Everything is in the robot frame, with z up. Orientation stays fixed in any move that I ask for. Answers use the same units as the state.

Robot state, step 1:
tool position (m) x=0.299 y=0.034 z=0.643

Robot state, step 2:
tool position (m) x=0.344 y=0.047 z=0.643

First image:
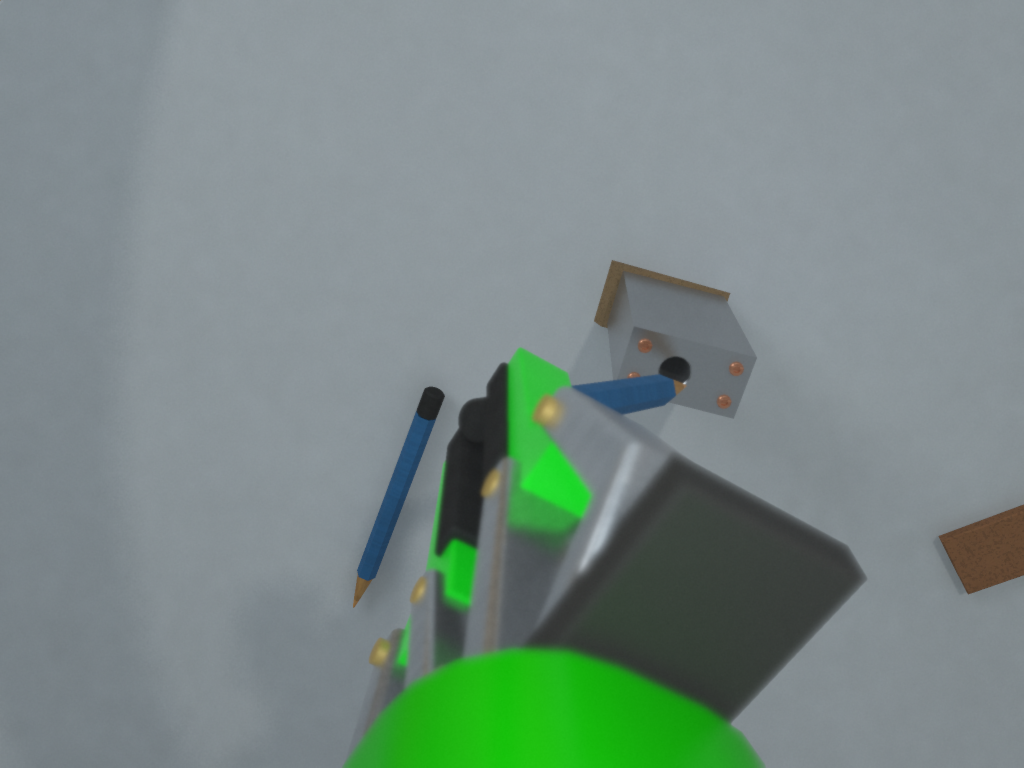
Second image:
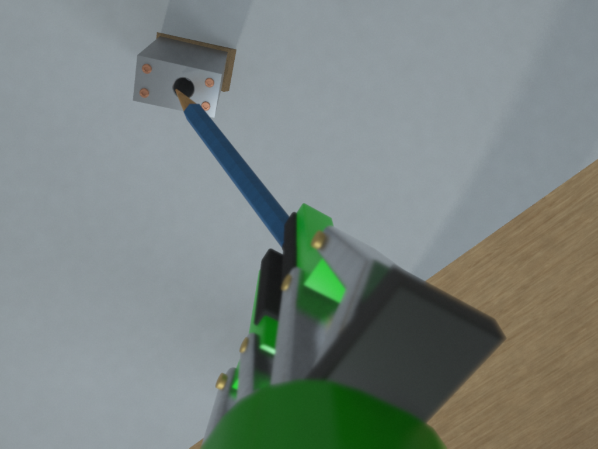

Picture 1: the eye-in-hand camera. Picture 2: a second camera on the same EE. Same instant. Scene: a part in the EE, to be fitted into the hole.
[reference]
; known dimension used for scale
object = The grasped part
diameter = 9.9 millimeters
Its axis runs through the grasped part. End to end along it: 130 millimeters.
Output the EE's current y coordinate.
0.047
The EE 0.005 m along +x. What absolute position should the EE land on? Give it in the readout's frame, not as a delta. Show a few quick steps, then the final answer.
Now at x=0.344 y=0.047 z=0.643
Move by x=0.005 y=0.000 z=0.000
x: 0.344 + 0.005 = 0.349
y: 0.047 + 0.000 = 0.047
z: 0.643 + 0.000 = 0.643
Final answer: x=0.349 y=0.047 z=0.643
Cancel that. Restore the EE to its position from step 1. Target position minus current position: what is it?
x=-0.045 y=-0.013 z=0.000
